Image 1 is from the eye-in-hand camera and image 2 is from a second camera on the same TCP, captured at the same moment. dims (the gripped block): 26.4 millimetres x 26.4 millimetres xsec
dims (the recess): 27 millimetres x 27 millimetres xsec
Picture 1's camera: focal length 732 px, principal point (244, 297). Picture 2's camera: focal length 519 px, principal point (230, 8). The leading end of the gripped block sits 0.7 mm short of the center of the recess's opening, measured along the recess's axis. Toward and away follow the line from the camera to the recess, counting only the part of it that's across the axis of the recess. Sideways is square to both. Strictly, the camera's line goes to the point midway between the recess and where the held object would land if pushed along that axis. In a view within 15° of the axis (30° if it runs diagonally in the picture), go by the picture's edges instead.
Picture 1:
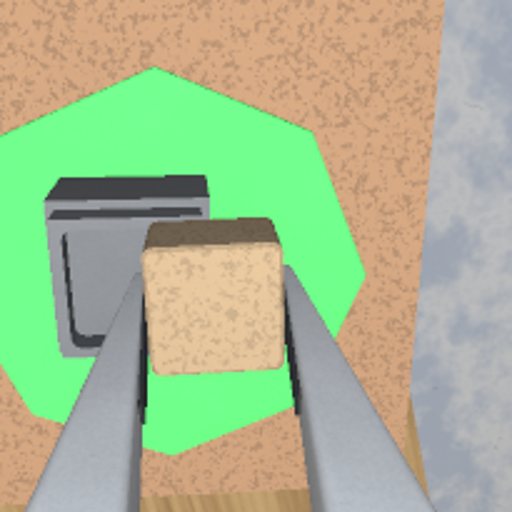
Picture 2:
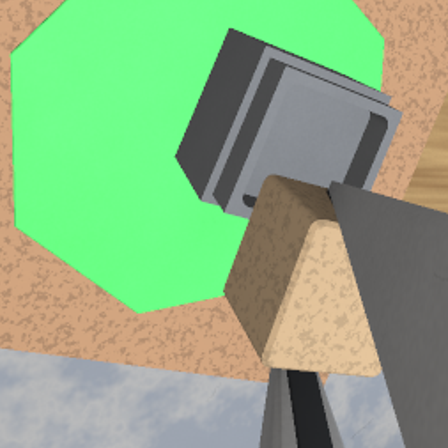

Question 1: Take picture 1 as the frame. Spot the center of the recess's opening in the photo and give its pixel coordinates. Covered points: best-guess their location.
(130, 289)
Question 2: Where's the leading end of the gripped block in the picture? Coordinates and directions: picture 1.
(213, 277)
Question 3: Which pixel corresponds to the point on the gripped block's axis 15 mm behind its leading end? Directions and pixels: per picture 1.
(214, 302)
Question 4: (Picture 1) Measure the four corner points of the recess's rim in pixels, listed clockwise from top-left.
(60, 230), (190, 227), (194, 343), (72, 348)
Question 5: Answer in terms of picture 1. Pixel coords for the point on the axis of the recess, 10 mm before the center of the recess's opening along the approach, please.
(127, 307)
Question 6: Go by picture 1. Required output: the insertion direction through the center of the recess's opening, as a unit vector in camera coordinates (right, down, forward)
[-0.08, -0.37, 0.93]
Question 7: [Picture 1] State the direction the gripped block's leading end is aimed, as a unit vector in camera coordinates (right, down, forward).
[-0.06, -0.36, 0.93]
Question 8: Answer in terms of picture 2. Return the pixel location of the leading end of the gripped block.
(295, 243)
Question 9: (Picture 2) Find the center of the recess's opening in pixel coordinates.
(318, 160)
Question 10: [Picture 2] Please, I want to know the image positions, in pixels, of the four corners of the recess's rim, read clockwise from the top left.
(291, 80), (391, 119), (343, 232), (238, 204)
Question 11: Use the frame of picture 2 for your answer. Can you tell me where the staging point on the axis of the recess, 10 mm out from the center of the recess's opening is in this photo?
(344, 181)
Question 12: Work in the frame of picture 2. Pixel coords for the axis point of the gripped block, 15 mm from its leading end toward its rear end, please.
(334, 286)
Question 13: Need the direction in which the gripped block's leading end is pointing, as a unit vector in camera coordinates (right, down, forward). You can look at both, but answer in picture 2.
[-0.35, -0.11, 0.93]
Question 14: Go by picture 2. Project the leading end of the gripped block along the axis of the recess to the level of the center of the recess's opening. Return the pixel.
(294, 241)
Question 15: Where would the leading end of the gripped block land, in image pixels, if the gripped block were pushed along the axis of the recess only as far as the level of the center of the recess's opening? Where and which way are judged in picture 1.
(213, 276)
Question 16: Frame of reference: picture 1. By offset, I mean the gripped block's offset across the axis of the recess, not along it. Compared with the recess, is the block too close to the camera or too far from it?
Too close
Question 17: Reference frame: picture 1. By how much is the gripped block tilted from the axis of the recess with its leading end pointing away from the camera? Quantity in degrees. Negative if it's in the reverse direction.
1
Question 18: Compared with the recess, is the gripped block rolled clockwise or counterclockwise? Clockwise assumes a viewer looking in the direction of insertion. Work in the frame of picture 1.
Counterclockwise
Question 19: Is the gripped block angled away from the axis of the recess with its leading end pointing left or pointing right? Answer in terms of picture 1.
Right
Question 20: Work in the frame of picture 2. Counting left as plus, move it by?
-15.5 mm
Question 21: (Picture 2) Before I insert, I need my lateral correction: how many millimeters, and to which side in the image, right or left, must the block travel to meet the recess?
15.5 mm, right
